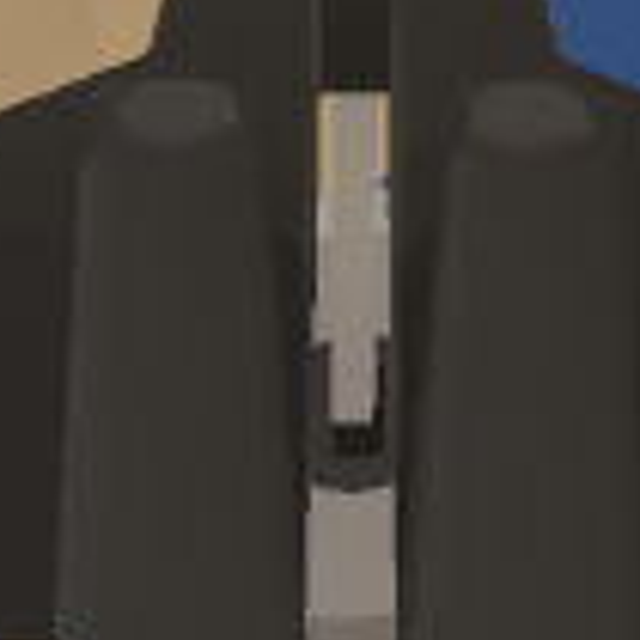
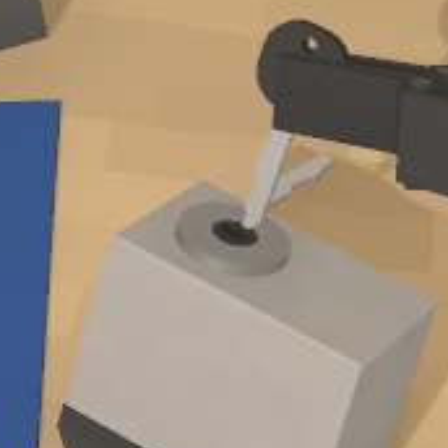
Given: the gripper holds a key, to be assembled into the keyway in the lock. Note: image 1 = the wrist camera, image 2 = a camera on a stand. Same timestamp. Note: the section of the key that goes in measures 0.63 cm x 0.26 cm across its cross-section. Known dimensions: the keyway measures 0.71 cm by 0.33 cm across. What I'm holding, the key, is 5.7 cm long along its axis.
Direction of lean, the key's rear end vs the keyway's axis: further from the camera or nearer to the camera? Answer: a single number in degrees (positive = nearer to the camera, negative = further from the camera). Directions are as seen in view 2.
-6
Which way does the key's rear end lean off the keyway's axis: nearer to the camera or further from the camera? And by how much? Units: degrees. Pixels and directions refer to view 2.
6° further
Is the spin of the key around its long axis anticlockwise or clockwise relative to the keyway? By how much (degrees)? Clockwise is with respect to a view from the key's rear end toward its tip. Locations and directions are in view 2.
0°
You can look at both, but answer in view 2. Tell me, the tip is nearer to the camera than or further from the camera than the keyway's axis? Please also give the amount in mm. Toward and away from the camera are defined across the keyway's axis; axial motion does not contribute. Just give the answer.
1 mm nearer
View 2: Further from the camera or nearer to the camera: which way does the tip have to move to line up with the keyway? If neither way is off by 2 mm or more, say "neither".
neither
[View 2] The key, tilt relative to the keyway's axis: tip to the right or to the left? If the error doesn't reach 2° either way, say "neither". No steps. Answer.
left
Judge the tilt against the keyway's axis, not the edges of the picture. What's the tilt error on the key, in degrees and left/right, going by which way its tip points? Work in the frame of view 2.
3° left
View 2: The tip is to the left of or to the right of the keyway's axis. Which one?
right
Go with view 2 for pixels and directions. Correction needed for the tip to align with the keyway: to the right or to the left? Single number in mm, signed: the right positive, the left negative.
-3
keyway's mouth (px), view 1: (357, 411)
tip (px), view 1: (352, 410)
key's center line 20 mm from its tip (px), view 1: (353, 185)
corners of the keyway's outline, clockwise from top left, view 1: (331, 368), (382, 365), (383, 455), (330, 458)
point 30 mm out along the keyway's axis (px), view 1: (302, 69)
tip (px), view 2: (247, 226)
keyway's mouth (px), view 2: (234, 233)
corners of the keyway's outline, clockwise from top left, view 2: (220, 229), (226, 225), (249, 237), (243, 241)
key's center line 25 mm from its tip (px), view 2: (278, 140)
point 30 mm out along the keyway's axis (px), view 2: (263, 133)
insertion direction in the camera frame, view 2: [-0.27, 0.89, 0.36]
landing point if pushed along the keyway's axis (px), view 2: (244, 238)
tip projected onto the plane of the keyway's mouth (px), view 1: (358, 448)
